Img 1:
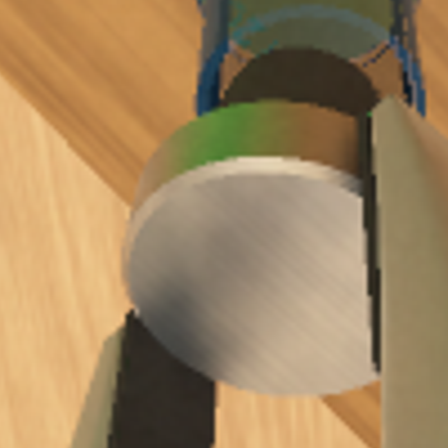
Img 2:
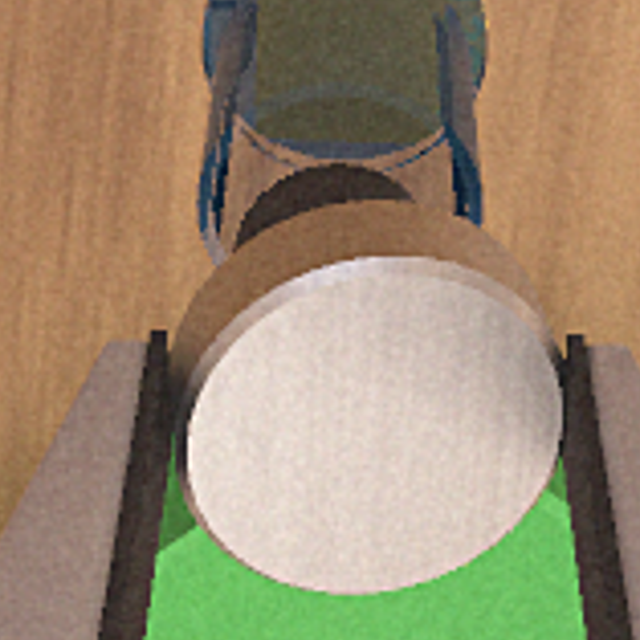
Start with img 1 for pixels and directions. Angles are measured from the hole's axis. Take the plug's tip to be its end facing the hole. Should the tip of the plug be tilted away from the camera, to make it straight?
Yes
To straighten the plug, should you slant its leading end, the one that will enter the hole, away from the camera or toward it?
away
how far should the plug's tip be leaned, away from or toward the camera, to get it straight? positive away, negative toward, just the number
+7°
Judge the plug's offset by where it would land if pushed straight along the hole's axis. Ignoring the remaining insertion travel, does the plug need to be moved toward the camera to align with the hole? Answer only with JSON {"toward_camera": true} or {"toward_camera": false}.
{"toward_camera": false}
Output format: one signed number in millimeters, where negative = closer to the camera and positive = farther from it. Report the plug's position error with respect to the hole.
-2.0
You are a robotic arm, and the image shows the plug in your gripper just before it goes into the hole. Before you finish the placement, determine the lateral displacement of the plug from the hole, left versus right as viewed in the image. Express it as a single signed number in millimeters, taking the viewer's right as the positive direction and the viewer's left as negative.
-0.8 mm
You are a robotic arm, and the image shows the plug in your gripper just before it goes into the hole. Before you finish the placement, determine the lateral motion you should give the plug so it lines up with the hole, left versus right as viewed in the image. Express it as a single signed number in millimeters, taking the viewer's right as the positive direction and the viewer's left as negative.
+0.8 mm
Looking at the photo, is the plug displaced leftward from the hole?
Yes
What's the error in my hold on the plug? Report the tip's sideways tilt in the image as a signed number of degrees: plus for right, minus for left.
6°
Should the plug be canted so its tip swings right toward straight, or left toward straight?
Left
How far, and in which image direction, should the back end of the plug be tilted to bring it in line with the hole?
6° to the right
